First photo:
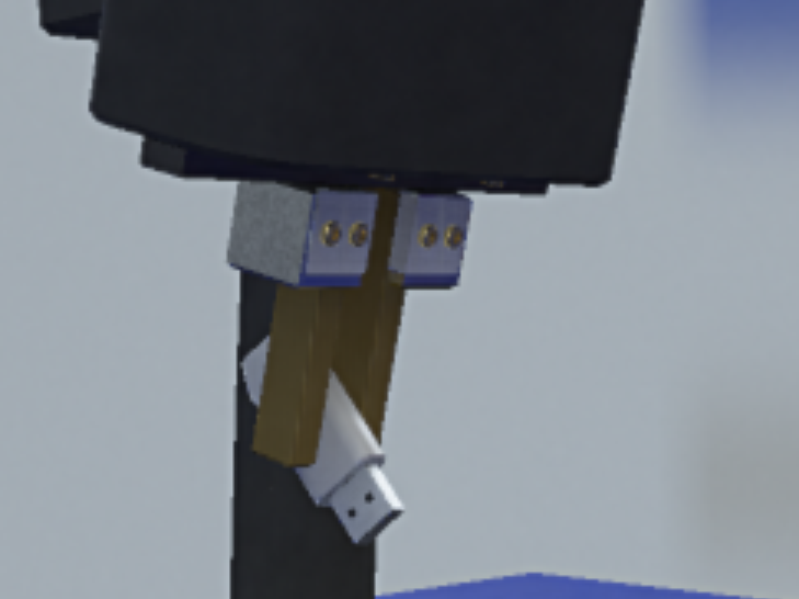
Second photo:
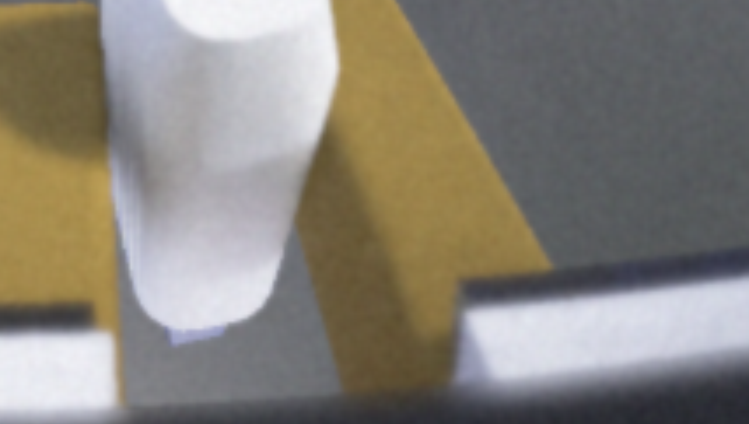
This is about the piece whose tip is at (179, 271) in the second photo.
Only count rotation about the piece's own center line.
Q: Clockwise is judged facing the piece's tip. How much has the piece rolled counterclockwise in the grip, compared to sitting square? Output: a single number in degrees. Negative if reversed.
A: -10
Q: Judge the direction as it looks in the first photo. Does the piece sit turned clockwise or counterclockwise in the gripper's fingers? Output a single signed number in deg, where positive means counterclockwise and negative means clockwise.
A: -10
